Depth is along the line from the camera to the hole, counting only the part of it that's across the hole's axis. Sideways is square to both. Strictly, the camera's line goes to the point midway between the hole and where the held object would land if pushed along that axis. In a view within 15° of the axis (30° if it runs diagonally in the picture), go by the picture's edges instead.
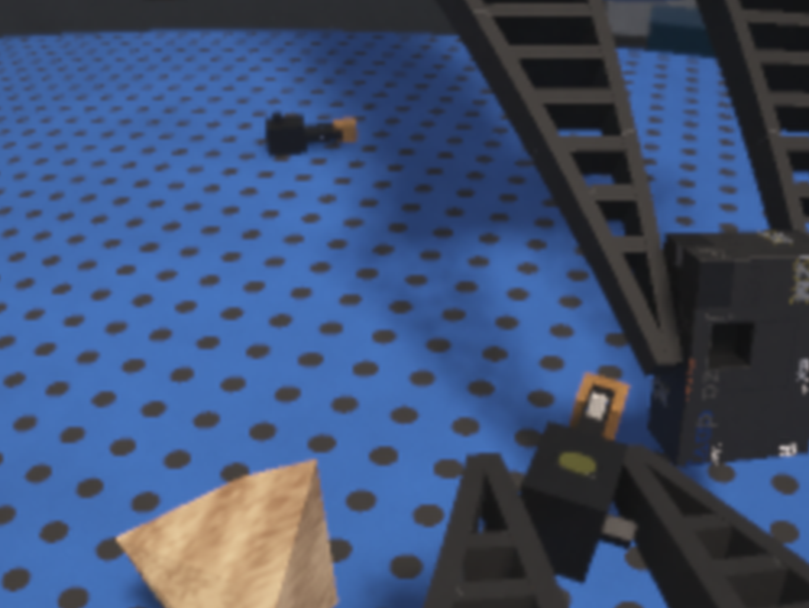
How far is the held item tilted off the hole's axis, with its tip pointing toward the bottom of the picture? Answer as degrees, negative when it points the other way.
-24
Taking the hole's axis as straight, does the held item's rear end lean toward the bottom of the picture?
yes
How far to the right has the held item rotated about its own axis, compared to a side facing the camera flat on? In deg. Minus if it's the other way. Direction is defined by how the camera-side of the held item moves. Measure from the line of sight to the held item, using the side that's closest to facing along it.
-3
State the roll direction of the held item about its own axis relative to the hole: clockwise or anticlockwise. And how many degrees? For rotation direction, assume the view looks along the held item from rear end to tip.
clockwise, 8°
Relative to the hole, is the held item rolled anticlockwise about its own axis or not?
no
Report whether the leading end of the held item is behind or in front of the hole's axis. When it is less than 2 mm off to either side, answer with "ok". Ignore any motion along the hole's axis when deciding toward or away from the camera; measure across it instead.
in front
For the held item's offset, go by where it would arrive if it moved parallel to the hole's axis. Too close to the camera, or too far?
Too close.
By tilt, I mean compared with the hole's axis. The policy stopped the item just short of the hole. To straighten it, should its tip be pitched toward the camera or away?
Its tip should be pitched toward the camera.
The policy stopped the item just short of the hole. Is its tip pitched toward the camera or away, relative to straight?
Its tip is pitched away from the camera.
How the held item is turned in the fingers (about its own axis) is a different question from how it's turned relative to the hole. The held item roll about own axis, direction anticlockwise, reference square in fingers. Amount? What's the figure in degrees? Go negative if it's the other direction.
-5
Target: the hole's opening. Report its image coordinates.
[731, 346]
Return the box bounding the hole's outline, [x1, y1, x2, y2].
[708, 322, 754, 369]
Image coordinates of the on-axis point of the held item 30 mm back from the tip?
[566, 501]
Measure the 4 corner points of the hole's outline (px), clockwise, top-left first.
[713, 324], [754, 322], [749, 366], [708, 369]
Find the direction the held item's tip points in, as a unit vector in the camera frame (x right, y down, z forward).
[0.48, -0.49, 0.73]
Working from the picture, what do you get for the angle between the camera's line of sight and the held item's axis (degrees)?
32°
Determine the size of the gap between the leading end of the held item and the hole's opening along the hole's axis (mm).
4 mm
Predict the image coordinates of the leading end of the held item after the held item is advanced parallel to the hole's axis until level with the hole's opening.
[596, 387]
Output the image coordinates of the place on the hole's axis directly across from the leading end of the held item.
[740, 354]
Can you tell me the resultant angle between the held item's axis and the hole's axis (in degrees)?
28°
